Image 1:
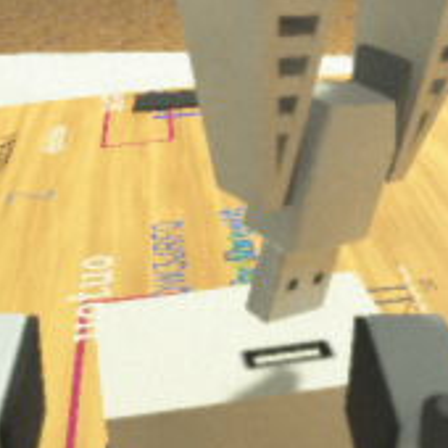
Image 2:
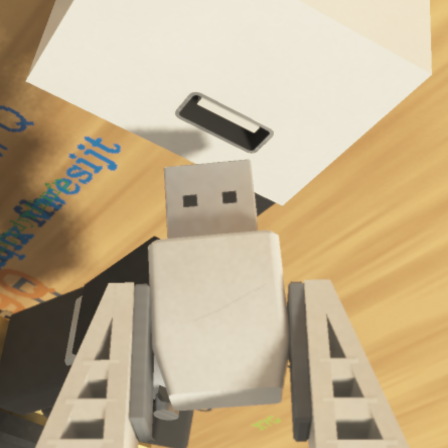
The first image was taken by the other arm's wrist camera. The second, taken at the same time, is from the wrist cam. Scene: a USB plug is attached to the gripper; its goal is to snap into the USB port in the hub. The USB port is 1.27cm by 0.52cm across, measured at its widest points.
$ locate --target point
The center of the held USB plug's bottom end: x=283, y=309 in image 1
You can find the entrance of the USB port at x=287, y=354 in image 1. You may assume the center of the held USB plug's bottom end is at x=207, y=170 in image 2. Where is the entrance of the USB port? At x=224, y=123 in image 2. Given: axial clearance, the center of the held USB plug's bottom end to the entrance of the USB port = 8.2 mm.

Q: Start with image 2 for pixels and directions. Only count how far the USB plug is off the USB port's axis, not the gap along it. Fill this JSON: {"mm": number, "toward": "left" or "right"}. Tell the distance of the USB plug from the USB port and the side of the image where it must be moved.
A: {"mm": 1.2, "toward": "right"}
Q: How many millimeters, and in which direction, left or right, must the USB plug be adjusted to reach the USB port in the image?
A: 1.2 mm, right
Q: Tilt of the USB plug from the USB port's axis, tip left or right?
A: left
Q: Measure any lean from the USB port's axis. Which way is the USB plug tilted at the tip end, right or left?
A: Left
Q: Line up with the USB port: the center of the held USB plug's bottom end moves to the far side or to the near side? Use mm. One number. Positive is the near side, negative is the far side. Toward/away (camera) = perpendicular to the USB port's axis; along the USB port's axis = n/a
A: 1.1
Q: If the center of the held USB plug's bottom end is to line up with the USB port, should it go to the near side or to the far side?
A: near side
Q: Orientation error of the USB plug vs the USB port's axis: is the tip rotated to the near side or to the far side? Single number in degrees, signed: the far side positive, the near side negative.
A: -11
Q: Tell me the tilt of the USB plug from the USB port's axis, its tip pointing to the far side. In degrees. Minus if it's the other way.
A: -11
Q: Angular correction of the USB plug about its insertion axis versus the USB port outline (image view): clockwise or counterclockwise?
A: clockwise
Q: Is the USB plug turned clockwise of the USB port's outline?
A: No.
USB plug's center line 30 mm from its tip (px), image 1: x=340, y=108
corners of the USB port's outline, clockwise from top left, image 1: x=241, y=351, x=325, y=339, x=334, y=357, x=248, y=369
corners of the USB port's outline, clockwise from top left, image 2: x=195, y=93, x=271, y=132, x=252, y=151, x=177, y=114
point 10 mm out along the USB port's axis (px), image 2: x=215, y=176
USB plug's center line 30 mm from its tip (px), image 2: x=224, y=382
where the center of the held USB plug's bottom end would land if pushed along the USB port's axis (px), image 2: x=215, y=127
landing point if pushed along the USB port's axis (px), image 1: x=286, y=359
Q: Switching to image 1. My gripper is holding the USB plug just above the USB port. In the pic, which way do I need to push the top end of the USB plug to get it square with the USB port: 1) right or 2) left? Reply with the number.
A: 2
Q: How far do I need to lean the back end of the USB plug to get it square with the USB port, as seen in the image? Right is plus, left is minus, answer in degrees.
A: -16°
